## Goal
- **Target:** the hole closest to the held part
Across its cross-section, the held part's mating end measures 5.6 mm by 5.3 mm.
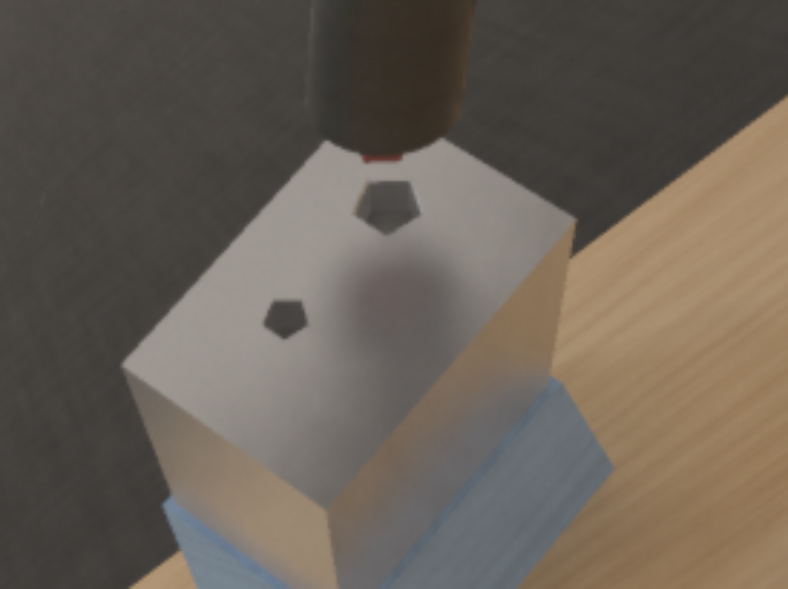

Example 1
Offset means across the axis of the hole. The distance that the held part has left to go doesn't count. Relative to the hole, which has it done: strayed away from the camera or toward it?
toward
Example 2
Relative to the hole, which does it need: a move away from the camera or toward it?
away
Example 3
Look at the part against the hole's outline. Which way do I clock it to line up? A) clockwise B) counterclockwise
B
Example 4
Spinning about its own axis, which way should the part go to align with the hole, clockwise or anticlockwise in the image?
It should go anticlockwise.
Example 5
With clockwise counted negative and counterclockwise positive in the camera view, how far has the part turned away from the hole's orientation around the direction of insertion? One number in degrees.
-28°
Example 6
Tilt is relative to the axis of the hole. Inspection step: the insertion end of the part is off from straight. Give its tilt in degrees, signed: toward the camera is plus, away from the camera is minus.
7°
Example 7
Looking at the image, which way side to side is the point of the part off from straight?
Left
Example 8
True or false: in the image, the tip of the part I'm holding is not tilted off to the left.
False
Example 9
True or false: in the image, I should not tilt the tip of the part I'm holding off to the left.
True
